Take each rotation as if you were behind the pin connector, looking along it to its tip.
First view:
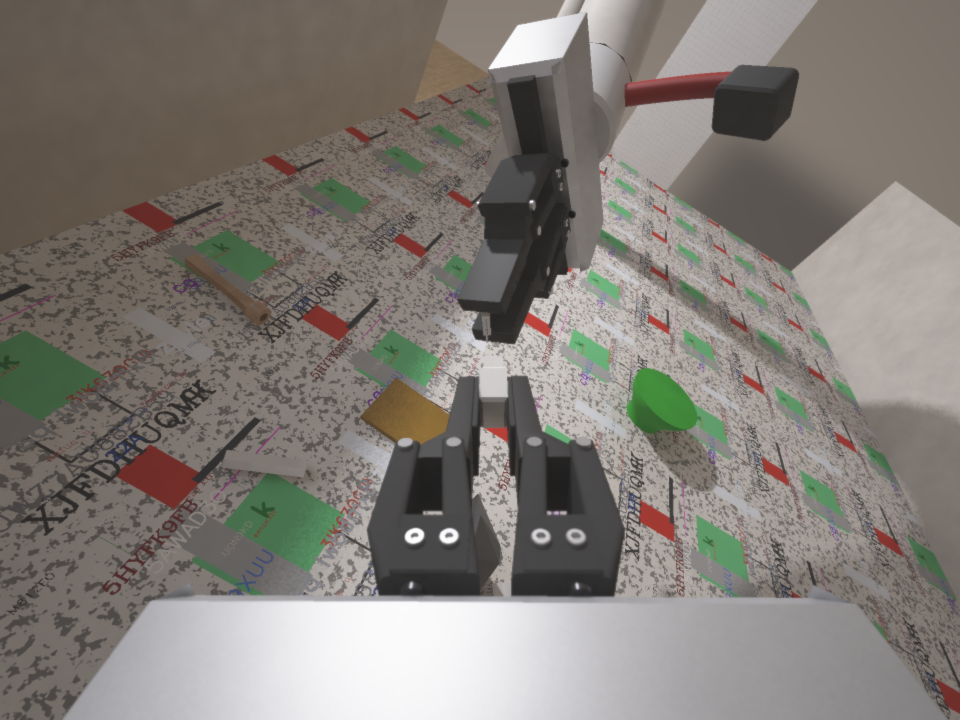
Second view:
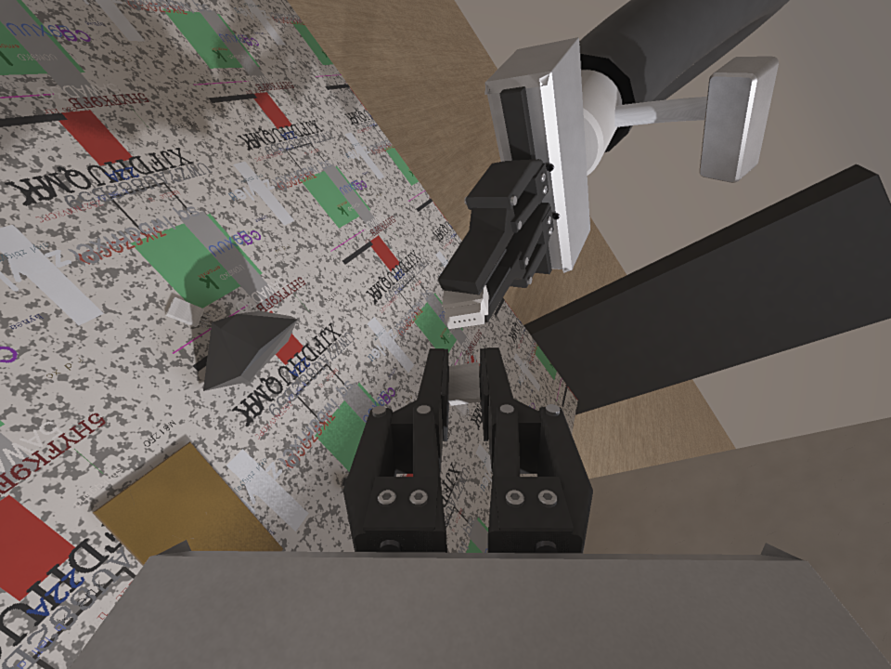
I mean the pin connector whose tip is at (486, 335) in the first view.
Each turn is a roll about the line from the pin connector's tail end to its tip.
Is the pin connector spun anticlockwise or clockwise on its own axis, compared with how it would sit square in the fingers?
Anticlockwise
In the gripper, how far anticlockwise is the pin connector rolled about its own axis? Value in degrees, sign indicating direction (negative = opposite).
+12.2
